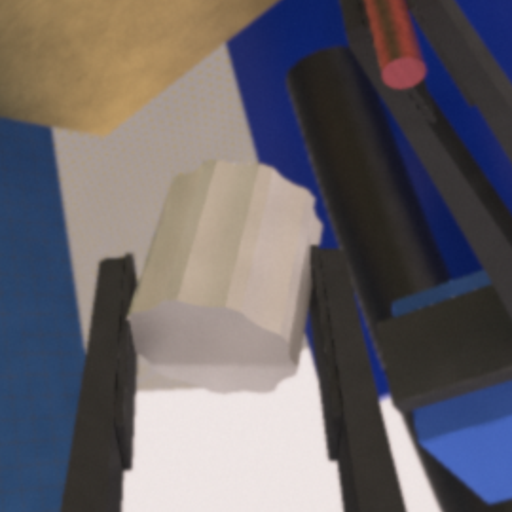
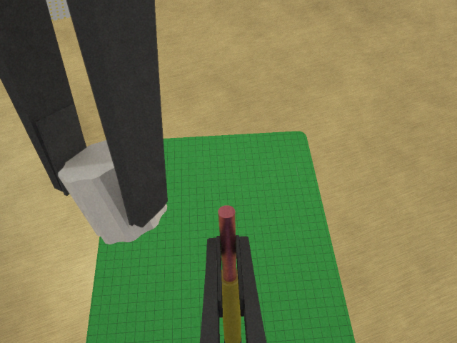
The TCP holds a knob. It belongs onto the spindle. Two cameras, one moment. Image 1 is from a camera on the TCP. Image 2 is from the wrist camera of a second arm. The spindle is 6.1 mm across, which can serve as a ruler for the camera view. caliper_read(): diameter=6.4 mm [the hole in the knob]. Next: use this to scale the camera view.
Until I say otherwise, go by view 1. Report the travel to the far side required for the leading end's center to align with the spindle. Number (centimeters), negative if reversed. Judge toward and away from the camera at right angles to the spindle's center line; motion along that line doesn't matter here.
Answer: -1.75

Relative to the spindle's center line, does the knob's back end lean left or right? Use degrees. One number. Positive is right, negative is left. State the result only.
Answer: -14.2

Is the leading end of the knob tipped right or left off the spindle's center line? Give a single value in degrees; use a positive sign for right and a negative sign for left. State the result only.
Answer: 14.2
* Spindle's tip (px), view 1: (403, 73)
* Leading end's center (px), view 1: (244, 209)
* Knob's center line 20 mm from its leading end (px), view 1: (215, 325)
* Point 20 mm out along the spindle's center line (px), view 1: (433, 183)
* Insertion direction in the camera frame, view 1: [-0.04, -0.69, 0.72]
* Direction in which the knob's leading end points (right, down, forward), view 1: [0.21, -0.69, 0.70]
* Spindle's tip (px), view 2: (226, 211)
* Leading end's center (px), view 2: (132, 217)
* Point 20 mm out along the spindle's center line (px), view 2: (224, 168)
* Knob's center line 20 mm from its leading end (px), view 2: (105, 167)
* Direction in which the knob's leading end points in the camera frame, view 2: [0.25, 0.80, 0.54]
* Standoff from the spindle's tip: 0.64 cm
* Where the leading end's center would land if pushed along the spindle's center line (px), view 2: (136, 230)
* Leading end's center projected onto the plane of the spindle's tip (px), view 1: (242, 177)

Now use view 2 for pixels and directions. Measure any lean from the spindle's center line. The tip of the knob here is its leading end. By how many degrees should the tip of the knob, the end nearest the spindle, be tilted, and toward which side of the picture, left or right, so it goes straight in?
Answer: 10.8° to the left
